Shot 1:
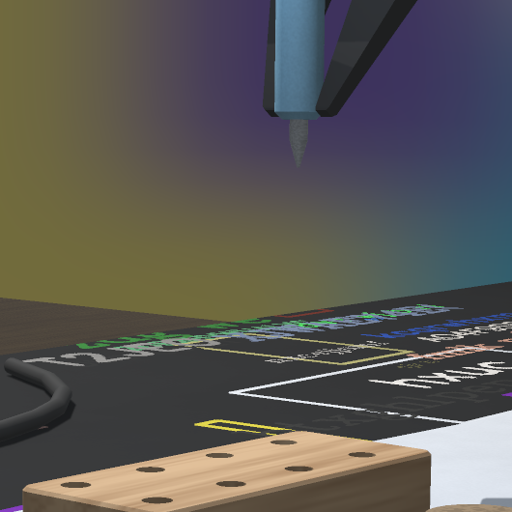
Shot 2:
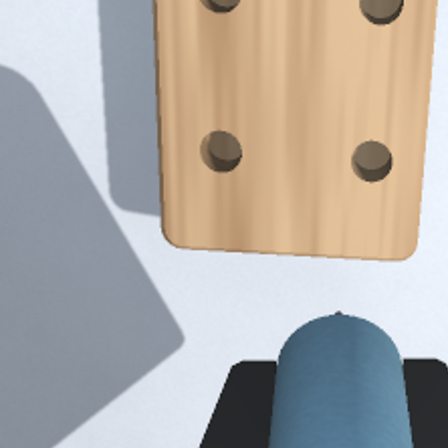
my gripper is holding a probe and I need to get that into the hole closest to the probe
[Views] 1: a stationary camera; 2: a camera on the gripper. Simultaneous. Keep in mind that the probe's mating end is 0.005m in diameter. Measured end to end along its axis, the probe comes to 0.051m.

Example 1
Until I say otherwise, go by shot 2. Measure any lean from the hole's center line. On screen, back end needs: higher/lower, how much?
Higher, 2°

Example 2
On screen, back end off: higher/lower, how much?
Lower, 2°

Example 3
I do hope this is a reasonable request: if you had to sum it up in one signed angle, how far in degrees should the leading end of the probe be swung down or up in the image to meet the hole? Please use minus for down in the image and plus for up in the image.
-2°

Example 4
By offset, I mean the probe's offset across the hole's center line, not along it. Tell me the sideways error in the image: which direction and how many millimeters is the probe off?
Left, 4.3 mm

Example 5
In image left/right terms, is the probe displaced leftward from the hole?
Yes

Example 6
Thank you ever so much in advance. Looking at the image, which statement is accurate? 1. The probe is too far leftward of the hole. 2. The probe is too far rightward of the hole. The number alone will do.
1

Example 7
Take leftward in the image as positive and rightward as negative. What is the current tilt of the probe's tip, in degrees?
2°

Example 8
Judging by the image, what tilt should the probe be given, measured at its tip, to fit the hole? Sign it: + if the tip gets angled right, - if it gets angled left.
2°

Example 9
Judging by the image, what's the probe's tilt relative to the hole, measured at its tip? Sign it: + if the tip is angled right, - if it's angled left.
-2°

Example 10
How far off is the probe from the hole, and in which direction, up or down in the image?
1.5 mm up

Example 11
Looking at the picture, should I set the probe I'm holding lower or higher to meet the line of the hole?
lower

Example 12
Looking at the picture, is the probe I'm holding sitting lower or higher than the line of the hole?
higher
